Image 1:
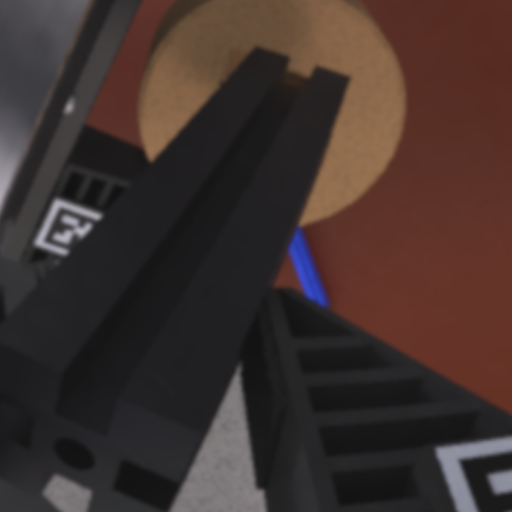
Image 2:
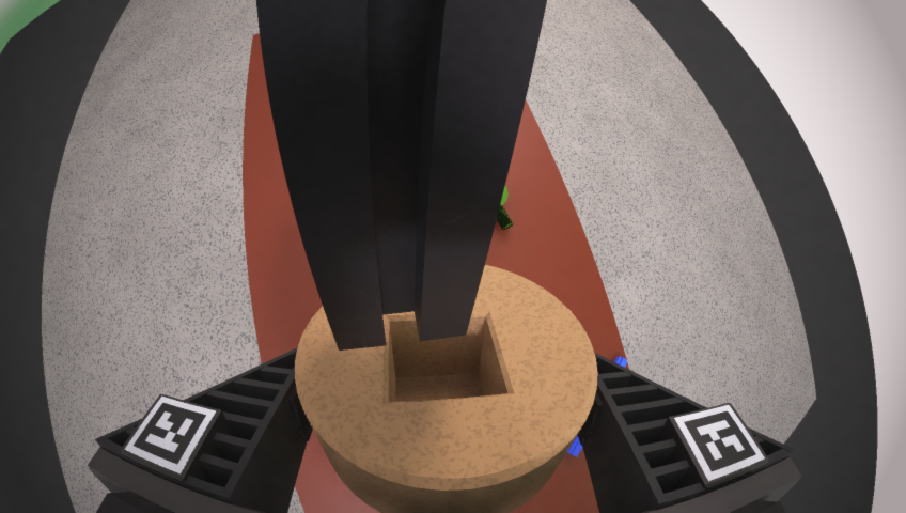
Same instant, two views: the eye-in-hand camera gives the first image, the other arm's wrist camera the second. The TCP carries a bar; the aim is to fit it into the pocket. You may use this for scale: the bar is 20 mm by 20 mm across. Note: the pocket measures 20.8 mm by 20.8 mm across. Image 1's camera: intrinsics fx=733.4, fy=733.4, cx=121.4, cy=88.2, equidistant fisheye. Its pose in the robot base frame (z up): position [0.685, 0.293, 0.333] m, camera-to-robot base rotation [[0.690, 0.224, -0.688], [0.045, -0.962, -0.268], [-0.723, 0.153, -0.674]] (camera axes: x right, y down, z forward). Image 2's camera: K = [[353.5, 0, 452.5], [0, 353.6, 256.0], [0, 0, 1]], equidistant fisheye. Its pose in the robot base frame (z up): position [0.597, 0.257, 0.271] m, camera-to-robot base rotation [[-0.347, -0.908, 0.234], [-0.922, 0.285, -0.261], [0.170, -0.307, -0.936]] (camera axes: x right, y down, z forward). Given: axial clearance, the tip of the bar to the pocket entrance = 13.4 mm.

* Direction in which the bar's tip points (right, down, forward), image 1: [0.40, -0.31, 0.86]
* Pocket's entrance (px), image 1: [262, 109]
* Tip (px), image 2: [395, 291]
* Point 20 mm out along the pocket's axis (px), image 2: [445, 263]
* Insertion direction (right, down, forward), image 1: [0.11, -0.39, 0.91]
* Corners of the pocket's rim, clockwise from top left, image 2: [389, 318], [486, 313], [508, 390], [387, 398]
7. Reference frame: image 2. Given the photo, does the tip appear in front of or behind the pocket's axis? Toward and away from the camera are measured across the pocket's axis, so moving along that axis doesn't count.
Behind
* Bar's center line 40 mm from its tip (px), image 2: [393, 42]
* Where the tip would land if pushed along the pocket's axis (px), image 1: [284, 80]
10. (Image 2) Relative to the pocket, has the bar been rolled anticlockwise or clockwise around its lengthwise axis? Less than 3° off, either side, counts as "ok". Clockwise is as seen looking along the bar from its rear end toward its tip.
Anticlockwise
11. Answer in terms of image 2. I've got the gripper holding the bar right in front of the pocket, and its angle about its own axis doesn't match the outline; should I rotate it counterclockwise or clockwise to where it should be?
Rotate it 7° clockwise.
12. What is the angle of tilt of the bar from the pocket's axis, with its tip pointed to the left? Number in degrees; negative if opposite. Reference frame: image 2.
2
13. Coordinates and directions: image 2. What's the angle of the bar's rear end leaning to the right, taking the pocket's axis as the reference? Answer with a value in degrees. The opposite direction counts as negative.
2
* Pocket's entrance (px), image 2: [443, 352]
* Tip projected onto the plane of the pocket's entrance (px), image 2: [399, 346]
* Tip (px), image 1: [290, 106]
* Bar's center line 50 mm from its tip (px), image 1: [221, 224]
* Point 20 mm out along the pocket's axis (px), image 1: [267, 152]
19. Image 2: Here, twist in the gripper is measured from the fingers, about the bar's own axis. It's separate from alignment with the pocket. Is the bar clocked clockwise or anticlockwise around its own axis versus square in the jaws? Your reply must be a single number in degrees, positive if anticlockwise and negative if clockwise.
-11
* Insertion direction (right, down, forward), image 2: [-0.04, 0.85, 0.52]
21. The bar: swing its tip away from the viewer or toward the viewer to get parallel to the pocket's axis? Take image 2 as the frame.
Toward
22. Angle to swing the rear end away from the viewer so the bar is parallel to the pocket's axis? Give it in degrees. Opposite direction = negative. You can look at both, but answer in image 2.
17
